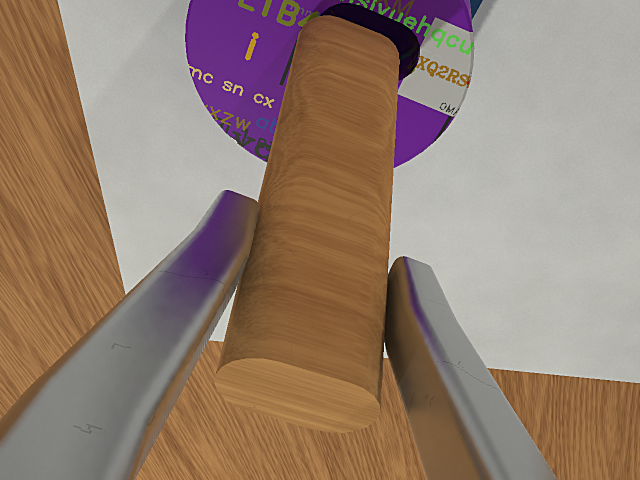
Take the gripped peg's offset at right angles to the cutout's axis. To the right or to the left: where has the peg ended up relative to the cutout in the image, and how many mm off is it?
To the left, 5 mm
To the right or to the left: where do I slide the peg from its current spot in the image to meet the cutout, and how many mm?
To the right, 5 mm
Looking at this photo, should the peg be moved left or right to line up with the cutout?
It should be moved right.
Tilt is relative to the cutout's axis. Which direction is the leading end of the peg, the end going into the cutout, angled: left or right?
left
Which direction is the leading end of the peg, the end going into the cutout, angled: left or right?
left
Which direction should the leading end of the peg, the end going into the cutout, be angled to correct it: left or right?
right
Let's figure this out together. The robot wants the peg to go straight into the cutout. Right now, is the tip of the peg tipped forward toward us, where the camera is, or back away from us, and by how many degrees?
Forward toward us, 6 degrees.
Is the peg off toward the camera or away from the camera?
away from the camera
